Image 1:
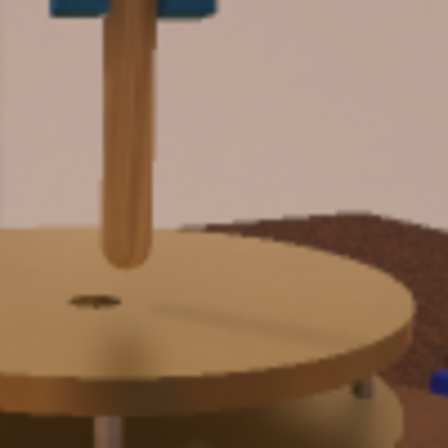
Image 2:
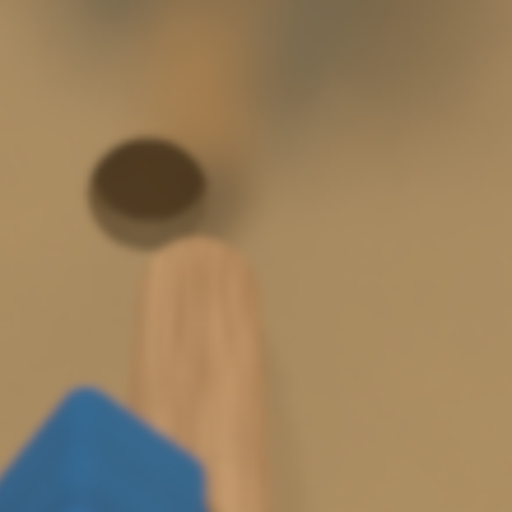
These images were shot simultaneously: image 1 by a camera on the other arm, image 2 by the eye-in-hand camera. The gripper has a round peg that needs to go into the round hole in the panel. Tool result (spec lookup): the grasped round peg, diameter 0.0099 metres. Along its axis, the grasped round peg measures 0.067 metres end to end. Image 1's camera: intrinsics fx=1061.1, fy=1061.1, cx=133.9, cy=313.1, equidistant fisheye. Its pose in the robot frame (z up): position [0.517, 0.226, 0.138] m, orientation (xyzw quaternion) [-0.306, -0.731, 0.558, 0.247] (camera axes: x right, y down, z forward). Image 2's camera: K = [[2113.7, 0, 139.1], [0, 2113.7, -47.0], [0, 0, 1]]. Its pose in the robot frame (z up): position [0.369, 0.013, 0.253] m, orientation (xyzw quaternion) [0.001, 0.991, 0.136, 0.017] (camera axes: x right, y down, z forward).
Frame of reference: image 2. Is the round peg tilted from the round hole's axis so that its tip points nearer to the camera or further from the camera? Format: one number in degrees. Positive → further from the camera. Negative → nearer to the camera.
0
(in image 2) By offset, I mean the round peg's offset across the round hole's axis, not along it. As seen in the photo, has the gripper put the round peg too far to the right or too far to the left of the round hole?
It has put it too far to the right.
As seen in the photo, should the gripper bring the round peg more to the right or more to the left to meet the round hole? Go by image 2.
It should bring it more to the left.
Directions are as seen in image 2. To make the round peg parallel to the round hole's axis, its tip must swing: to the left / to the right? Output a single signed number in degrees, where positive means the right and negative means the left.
0
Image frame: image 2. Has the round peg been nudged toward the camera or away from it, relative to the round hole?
Away from it
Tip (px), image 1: (126, 268)
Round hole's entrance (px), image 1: (94, 301)
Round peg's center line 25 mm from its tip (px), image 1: (128, 142)
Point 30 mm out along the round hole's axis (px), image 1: (96, 150)
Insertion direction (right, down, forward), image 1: [-0.02, 0.97, 0.26]
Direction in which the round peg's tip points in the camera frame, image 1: [-0.02, 0.97, 0.26]
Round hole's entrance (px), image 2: (148, 194)
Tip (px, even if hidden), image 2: (198, 274)
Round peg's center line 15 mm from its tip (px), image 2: (197, 357)
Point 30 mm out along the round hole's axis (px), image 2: (135, 356)
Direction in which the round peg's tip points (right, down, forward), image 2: [0.03, -0.27, 0.96]
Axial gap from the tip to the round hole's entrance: 6.7 mm
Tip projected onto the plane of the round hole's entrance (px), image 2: (199, 241)
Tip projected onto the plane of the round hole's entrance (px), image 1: (125, 301)
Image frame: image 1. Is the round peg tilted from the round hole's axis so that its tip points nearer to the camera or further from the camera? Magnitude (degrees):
0°
